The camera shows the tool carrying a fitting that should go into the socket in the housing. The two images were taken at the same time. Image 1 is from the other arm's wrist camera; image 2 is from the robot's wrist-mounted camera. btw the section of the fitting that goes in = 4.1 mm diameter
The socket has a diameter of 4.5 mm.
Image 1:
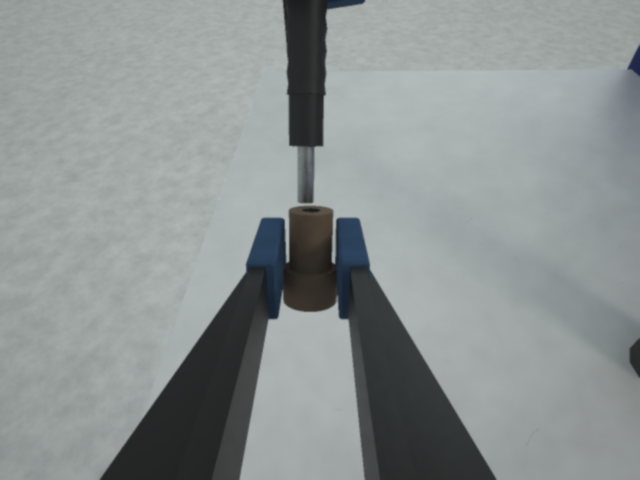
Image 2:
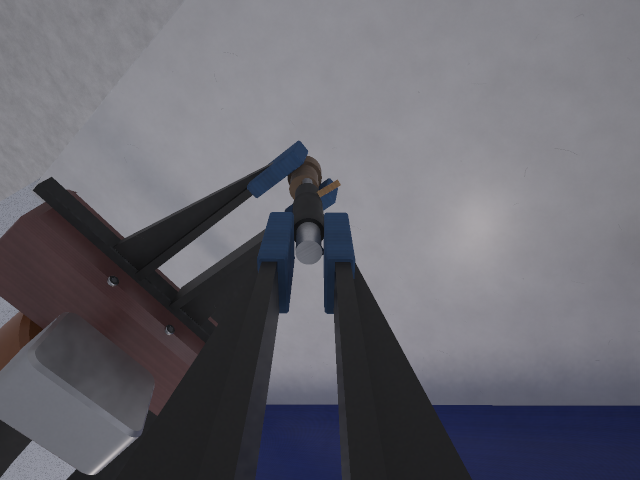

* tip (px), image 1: (305, 202)
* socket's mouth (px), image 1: (311, 210)
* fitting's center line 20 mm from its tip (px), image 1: (306, 118)
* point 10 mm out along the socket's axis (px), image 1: (311, 168)
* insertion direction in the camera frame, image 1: [-0.02, 0.96, 0.29]
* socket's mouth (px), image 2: (303, 189)
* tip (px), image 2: (307, 183)
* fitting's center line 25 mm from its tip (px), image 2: (307, 205)
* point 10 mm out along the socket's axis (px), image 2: (303, 198)
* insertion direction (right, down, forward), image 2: [-0.01, -0.43, 0.90]
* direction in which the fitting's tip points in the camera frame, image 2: [-0.04, -0.41, 0.91]
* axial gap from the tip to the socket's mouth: 1.4 mm
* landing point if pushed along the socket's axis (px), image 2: (307, 182)
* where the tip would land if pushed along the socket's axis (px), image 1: (305, 207)
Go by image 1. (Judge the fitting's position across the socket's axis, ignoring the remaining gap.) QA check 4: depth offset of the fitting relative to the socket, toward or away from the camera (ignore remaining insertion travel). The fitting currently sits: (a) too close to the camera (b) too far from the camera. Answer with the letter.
b
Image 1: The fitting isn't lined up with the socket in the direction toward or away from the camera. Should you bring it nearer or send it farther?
Nearer
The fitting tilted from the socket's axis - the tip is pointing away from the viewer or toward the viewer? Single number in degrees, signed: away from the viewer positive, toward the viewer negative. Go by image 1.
-2
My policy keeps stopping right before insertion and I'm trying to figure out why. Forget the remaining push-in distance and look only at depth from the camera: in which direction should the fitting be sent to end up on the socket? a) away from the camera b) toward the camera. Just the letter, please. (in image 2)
a
